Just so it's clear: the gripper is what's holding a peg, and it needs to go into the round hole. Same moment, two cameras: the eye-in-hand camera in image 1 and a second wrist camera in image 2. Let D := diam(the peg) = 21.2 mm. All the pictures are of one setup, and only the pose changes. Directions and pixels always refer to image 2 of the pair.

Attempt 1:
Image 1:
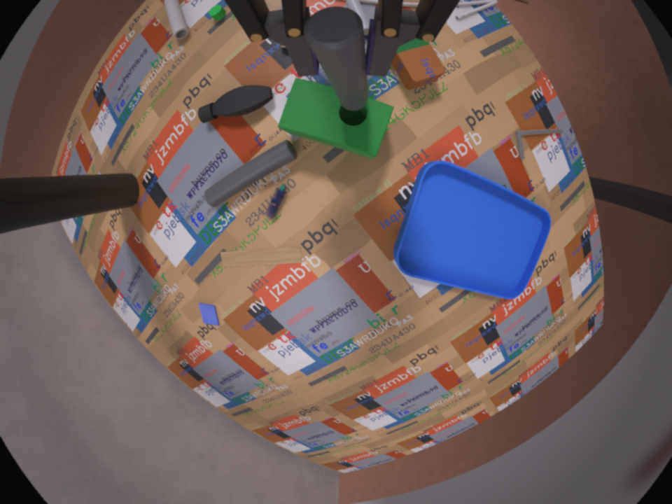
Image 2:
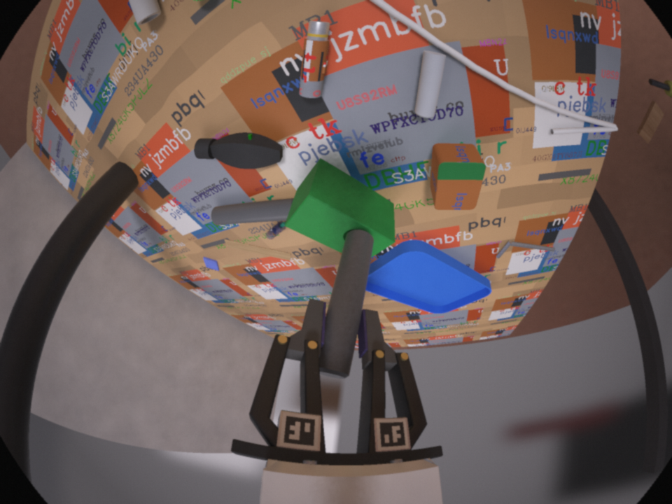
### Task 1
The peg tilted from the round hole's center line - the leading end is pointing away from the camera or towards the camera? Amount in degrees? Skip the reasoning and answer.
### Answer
Away, 2°
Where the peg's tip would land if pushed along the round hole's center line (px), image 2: (360, 230)

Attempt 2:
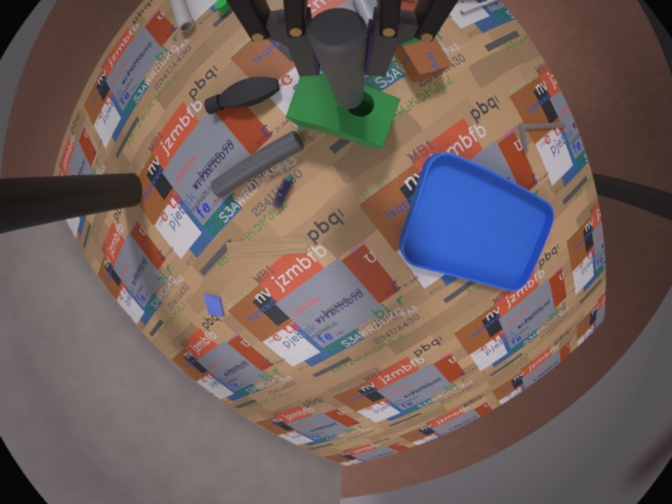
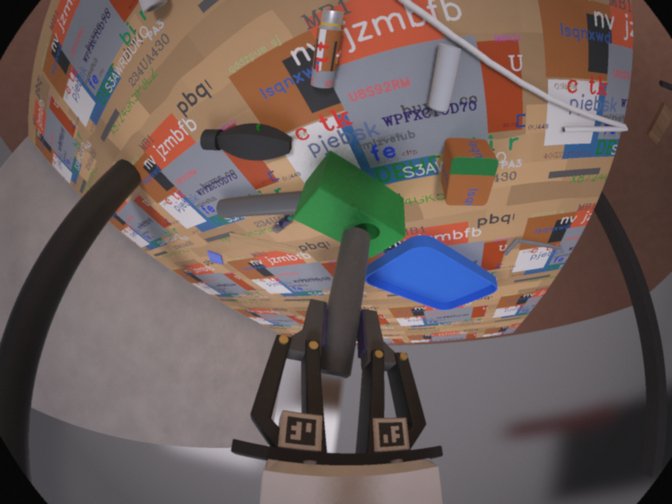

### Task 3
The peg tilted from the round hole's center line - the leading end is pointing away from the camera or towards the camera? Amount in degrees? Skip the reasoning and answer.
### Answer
Away, 1°
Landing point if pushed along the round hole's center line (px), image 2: (357, 226)
